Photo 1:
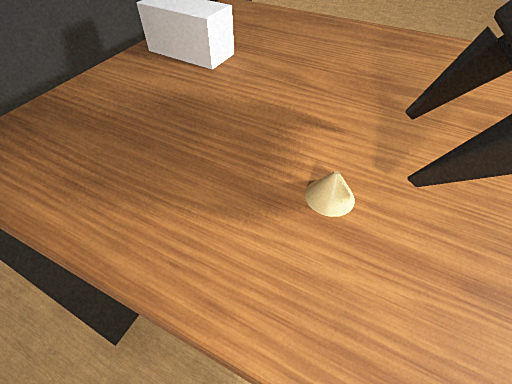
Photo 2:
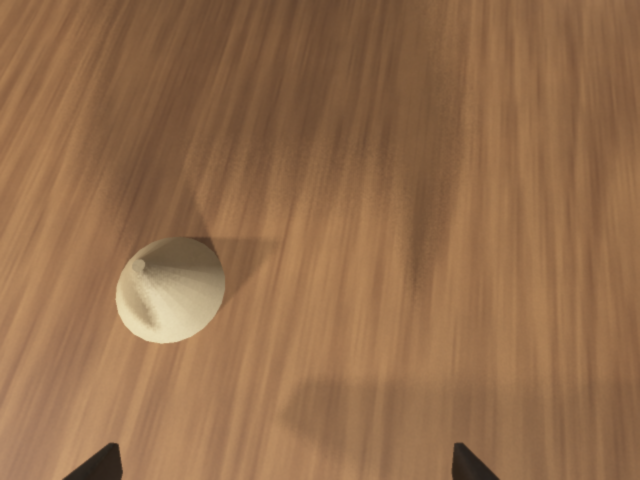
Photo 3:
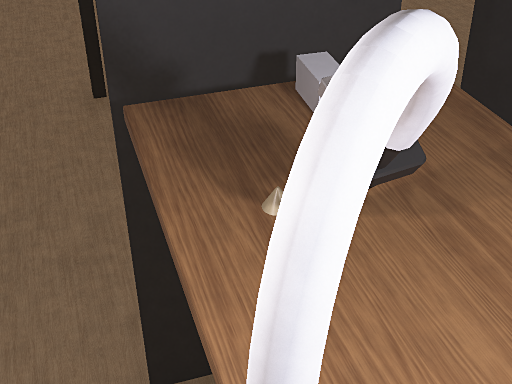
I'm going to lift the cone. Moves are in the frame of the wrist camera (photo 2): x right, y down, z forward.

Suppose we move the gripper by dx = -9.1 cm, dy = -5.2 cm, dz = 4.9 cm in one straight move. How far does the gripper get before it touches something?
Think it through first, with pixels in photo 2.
Path of the gripper's tip: (286, 458) to (67, 261)
Height above the table: 3.3 cm to 0.6 cm
After 10.2 cm, a finger hits the cone at (207, 289).
Answer: About 10.2 cm

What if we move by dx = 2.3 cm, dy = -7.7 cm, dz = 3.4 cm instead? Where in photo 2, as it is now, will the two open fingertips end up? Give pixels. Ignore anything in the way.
(231, 194) and (487, 193)
